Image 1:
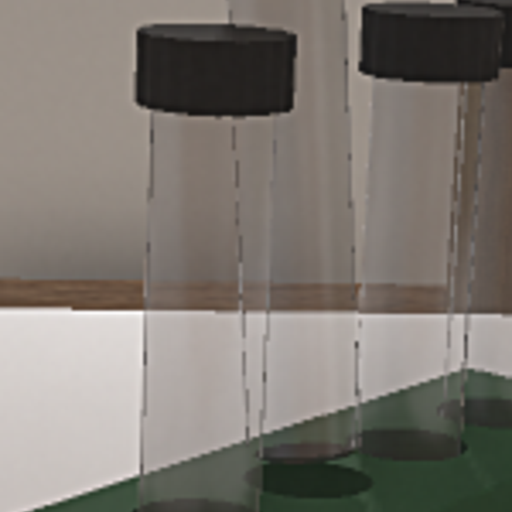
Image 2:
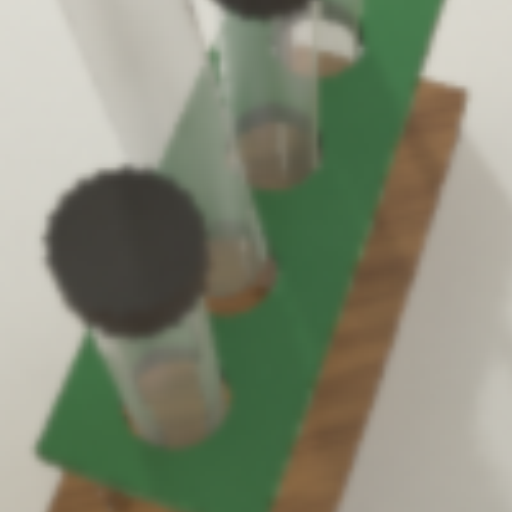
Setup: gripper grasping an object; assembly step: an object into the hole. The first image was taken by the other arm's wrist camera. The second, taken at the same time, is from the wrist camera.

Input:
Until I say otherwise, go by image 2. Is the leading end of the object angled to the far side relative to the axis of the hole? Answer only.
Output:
no
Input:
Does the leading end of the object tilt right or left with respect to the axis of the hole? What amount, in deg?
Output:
6° right
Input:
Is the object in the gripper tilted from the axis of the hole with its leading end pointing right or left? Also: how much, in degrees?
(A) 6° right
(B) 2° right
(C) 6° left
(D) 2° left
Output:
A
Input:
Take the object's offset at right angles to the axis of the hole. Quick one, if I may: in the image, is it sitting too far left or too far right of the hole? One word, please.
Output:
left
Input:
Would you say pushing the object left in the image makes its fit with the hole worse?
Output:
Yes
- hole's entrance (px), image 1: [308, 479]
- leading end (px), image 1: [304, 452]
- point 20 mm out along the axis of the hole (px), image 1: [315, 340]
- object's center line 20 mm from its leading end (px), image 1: [298, 310]
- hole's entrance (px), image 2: [226, 266]
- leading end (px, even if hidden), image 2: [220, 257]
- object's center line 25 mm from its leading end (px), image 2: [193, 185]
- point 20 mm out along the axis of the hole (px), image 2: [218, 216]
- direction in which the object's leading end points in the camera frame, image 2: [0.11, 0.64, 0.76]
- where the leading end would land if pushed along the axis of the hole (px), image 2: [221, 266]
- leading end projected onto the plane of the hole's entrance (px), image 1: [303, 478]
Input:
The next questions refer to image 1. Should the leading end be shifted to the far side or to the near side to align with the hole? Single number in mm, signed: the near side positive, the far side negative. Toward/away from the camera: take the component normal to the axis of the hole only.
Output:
0.2
